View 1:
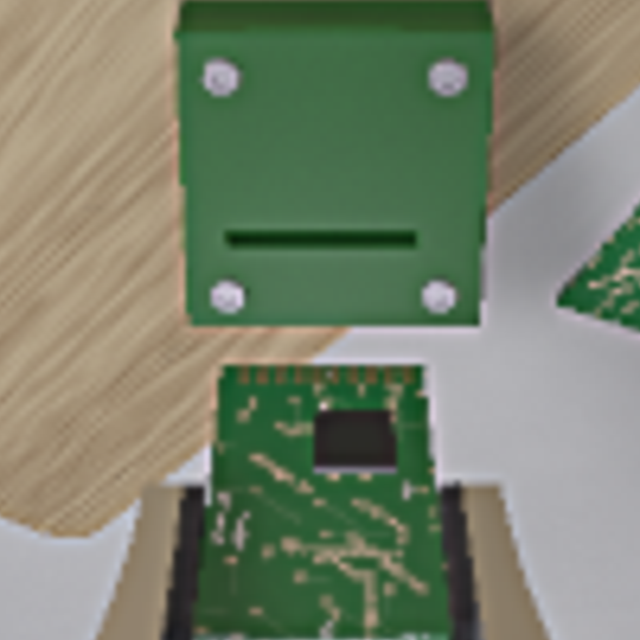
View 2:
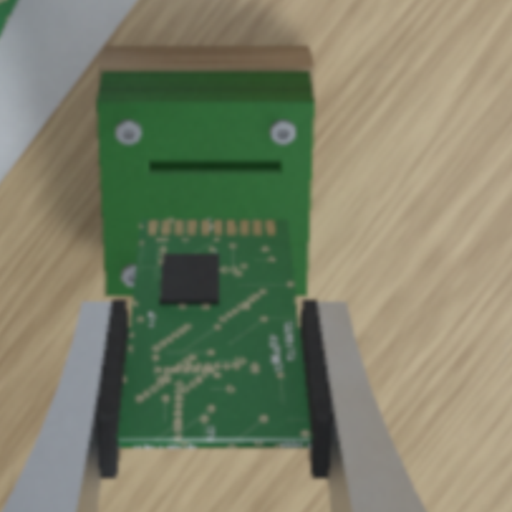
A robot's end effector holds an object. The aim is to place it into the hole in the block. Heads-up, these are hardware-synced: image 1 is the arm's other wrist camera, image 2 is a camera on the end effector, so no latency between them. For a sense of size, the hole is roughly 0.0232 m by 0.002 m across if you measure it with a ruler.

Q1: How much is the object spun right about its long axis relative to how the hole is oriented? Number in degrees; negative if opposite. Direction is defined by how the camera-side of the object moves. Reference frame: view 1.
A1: 0

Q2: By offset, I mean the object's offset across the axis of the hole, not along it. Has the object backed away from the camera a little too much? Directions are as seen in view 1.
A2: Yes

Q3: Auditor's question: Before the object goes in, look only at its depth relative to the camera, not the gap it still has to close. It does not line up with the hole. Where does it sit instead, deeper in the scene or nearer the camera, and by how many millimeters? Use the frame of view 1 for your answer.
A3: Deeper in the scene, 4.0 mm
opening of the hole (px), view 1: (322, 241)
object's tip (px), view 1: (322, 368)
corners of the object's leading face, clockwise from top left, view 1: (220, 362), (423, 362), (423, 374), (221, 374)
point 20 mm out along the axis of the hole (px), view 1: (322, 330)
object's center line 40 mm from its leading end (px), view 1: (322, 617)
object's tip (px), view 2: (214, 223)
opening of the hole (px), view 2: (214, 167)
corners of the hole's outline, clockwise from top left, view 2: (148, 162), (280, 162), (280, 172), (148, 172)
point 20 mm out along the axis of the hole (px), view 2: (214, 237)
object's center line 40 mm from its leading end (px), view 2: (214, 422)
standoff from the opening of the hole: 0.0218 m
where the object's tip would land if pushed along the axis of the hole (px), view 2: (214, 147)
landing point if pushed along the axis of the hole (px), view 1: (322, 269)
